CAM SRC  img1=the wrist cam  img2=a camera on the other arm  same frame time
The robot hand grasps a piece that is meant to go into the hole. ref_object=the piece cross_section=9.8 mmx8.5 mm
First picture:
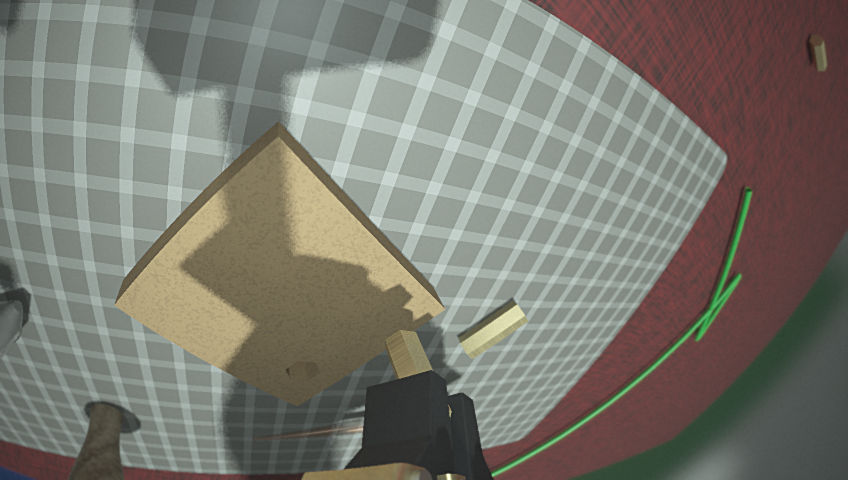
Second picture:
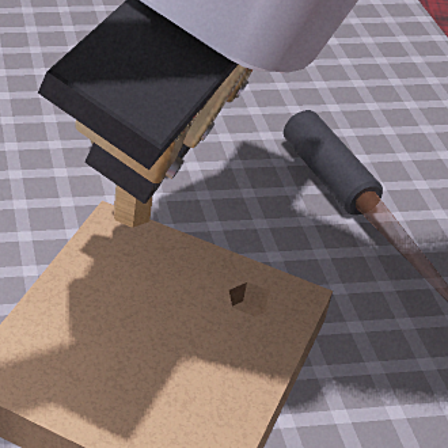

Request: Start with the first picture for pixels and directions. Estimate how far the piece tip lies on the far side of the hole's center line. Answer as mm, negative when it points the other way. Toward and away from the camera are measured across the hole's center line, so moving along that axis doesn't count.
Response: -15.3

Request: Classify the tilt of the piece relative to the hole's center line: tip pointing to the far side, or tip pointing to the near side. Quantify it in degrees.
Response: 0 degrees

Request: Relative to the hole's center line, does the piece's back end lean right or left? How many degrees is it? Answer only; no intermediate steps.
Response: 0 degrees

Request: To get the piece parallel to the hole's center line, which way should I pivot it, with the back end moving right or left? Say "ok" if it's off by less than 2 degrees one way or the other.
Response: ok

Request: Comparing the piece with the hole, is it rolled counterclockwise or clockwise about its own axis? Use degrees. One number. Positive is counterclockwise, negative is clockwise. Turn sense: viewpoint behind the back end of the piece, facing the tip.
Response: -1

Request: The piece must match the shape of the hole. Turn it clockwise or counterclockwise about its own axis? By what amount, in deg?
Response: counterclockwise, 1 degree

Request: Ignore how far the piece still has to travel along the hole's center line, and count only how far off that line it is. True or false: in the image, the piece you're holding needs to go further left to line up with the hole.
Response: True

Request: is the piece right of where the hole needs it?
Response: yes
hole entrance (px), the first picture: [302, 371]
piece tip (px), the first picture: [400, 341]
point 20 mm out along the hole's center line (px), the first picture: [312, 427]
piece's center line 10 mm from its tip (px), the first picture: [412, 370]
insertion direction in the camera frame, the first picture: [-0.33, -0.56, 0.76]
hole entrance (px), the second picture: [251, 299]
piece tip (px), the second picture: [131, 214]
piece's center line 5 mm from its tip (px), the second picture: [133, 198]
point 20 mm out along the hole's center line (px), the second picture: [265, 235]
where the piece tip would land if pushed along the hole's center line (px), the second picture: [128, 242]
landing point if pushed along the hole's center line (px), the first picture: [391, 317]
